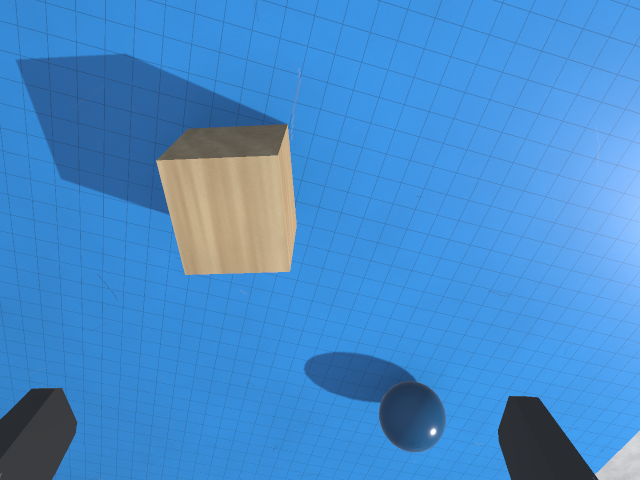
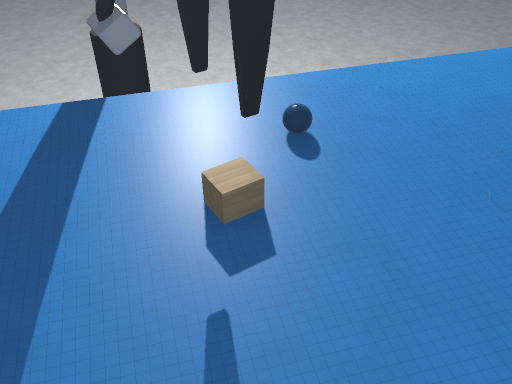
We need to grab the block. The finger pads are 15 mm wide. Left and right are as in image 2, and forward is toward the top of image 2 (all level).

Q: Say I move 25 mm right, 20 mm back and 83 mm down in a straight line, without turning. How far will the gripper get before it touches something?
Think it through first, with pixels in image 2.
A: Path of the gripper's tip: [223, 91] to [249, 171]
Height above the table: 121 mm to 37 mm
Nothing is in the way.
Answer: All the way
